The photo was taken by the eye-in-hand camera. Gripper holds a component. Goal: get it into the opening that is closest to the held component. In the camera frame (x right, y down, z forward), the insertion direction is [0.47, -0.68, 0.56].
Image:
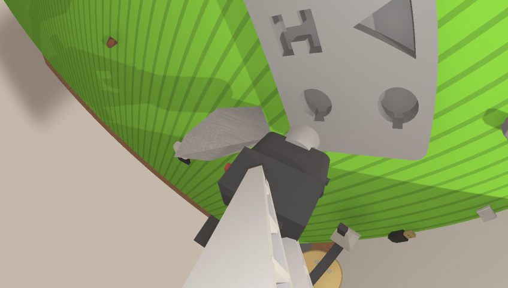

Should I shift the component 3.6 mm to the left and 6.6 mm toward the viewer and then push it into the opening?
No. Turn the component 23° anticlockwise, as seen from its rear end. Then make that move, and push it straight in.

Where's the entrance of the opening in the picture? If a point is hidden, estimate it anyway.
(315, 103)

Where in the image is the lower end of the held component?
(304, 136)

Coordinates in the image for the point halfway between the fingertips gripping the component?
(271, 192)

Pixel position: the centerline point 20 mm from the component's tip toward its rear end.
(292, 159)

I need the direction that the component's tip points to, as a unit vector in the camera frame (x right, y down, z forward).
[0.50, -0.68, 0.54]

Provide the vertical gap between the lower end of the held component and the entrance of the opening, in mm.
25.8

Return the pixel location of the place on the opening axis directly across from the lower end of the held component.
(302, 127)

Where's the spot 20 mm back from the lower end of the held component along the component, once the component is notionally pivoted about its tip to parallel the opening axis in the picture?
(293, 159)

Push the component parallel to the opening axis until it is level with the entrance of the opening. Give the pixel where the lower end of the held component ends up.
(316, 112)
